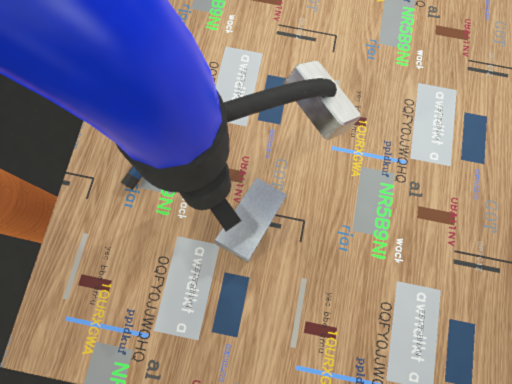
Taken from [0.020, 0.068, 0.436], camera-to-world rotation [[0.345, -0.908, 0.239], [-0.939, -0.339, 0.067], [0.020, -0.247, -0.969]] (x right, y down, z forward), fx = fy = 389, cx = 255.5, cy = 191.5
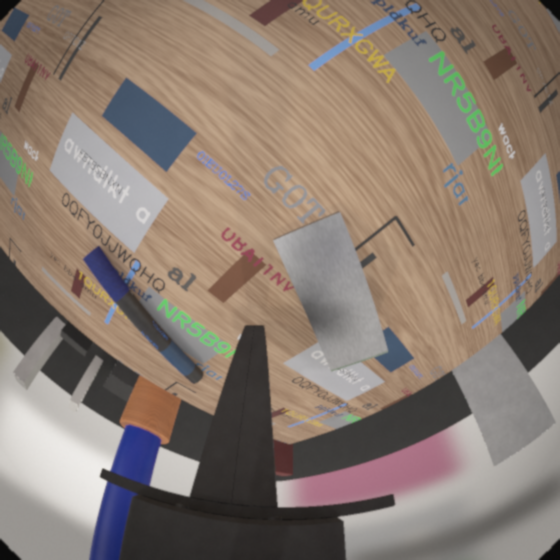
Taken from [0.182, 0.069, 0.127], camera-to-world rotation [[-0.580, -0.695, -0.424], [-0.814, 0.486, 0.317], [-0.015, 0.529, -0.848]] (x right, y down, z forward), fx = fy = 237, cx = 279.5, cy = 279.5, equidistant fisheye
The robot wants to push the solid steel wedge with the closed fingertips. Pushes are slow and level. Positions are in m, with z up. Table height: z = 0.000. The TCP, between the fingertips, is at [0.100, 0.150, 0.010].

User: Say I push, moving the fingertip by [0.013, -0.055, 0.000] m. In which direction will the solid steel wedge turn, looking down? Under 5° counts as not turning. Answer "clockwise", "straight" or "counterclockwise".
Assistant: clockwise
